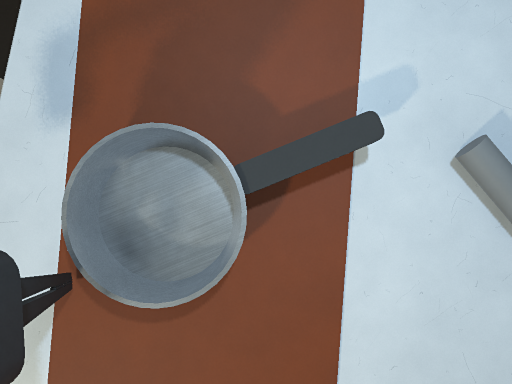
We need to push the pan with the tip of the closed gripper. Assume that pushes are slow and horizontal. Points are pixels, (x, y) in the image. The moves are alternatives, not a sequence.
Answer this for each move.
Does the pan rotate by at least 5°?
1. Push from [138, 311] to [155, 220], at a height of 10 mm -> Yes.
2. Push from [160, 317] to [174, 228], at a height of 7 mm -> No.
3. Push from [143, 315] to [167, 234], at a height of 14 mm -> No.
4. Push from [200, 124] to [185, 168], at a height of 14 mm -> No.
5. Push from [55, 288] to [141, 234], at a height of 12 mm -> No.
